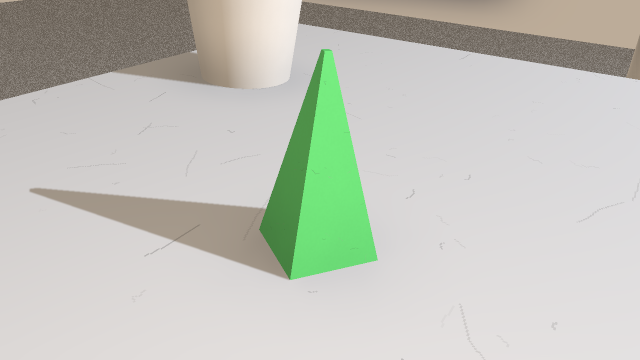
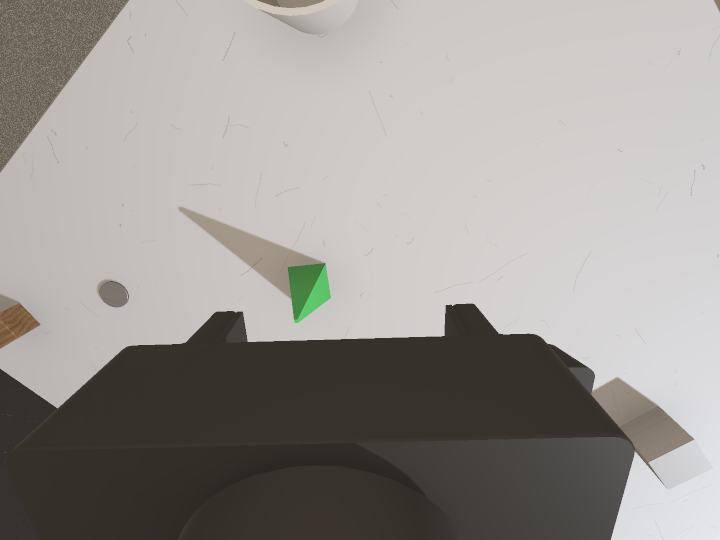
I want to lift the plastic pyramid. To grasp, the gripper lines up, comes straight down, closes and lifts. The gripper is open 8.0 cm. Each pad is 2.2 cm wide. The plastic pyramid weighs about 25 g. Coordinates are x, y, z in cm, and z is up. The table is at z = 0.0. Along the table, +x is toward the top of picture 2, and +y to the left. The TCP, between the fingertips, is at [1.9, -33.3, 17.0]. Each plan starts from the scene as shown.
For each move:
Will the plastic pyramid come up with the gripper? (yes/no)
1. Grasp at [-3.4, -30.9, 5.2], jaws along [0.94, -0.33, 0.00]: no
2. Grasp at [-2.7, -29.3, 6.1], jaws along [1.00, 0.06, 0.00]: yes
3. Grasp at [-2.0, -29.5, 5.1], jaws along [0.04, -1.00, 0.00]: yes
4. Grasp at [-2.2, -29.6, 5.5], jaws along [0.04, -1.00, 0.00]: yes
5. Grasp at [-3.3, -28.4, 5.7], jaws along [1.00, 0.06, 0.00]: yes
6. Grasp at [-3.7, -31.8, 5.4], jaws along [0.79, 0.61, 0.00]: no
